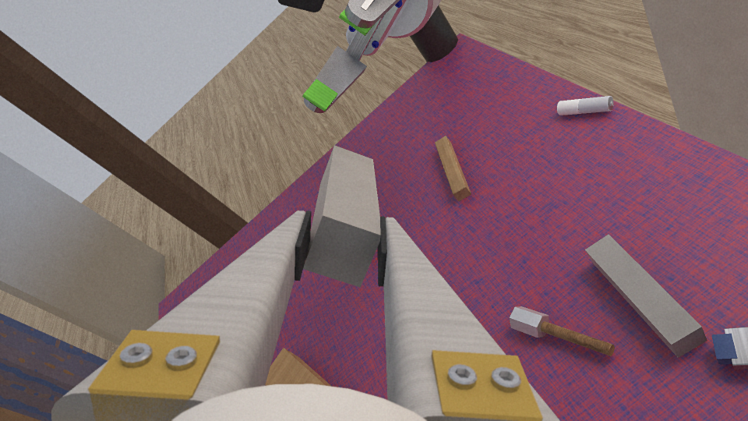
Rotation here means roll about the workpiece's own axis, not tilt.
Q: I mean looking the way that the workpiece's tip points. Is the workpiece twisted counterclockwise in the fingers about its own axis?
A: no
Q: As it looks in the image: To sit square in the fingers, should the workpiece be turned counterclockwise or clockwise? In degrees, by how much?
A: counterclockwise, 17°
